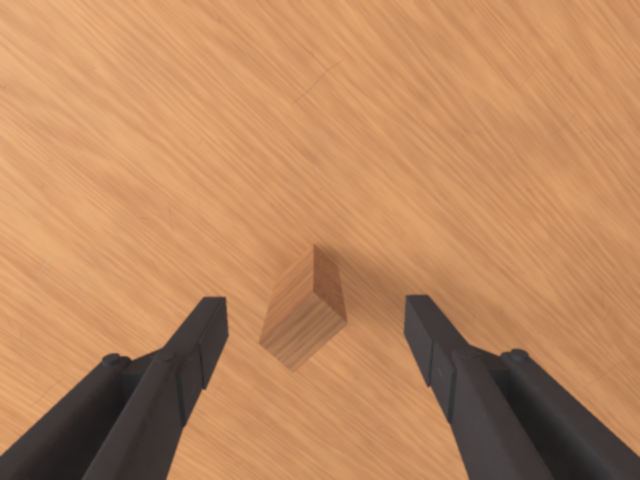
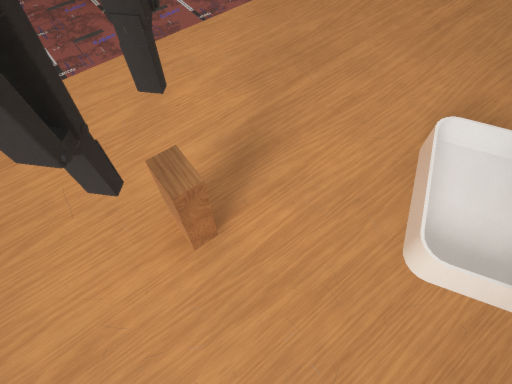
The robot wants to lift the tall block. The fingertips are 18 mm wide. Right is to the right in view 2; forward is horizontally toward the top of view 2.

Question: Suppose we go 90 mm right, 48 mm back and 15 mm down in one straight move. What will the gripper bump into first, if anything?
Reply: Nothing
